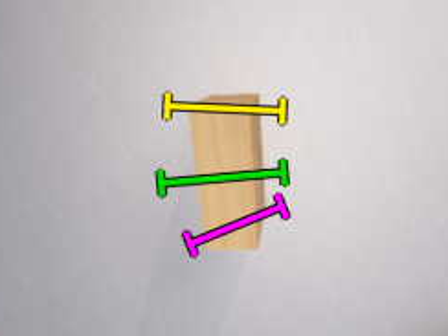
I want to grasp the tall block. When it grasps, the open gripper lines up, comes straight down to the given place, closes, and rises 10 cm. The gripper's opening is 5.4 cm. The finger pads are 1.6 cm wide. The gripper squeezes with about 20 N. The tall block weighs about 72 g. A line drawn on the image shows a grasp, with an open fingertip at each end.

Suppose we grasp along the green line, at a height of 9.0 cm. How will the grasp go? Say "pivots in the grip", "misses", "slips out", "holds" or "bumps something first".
misses
